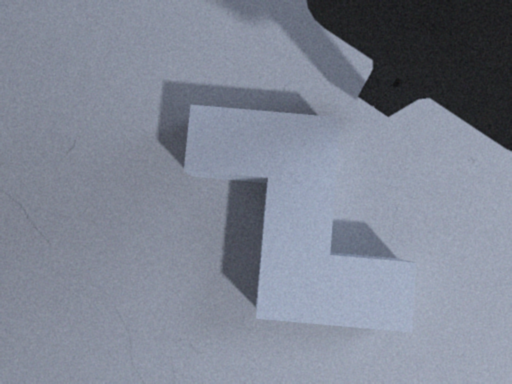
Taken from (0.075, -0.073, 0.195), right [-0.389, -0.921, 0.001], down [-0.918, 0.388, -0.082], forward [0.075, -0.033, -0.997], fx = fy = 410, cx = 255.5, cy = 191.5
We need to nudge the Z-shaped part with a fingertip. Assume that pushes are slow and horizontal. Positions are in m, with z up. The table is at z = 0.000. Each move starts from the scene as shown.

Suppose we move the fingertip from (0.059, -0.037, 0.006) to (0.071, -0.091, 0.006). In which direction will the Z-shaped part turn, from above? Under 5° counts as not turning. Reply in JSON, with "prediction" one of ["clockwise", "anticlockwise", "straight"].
{"prediction": "anticlockwise"}

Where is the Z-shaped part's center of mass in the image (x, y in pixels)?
(296, 216)

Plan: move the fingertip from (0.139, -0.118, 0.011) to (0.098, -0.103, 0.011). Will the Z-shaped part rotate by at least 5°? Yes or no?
No

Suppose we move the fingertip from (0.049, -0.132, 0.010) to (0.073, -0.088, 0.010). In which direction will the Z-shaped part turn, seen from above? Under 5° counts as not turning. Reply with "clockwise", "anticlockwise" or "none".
none

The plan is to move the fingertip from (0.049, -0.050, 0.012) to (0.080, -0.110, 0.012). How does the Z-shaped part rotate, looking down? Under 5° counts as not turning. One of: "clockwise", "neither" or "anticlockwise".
anticlockwise
